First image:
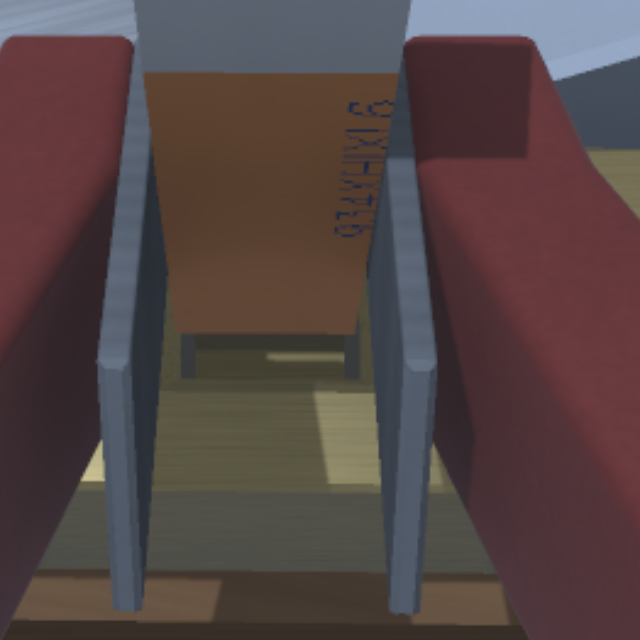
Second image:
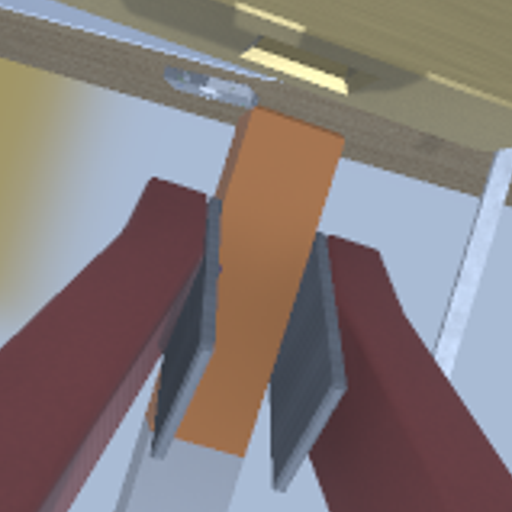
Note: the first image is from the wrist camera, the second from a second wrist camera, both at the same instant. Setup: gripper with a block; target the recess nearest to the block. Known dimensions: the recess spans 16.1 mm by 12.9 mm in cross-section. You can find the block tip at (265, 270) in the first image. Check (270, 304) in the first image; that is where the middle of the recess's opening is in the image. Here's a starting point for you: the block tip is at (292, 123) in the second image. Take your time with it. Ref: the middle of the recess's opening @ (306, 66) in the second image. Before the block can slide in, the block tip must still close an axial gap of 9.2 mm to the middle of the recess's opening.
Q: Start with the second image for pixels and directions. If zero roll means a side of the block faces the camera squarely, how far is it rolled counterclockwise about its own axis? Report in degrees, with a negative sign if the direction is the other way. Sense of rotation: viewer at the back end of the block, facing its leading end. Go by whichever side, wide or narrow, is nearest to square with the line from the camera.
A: -11

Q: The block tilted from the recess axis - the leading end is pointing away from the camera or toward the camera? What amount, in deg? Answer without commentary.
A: 0°

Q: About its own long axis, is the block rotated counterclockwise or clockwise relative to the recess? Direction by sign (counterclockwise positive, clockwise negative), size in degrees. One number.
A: 0
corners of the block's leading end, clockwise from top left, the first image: (187, 213), (343, 214), (345, 328), (185, 326)
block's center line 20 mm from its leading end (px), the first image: (267, 182)
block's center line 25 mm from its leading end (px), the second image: (244, 274)
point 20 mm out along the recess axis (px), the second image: (268, 187)
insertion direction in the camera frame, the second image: [0.30, -0.96, 0.00]
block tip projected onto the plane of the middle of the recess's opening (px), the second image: (309, 67)
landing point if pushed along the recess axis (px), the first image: (265, 303)
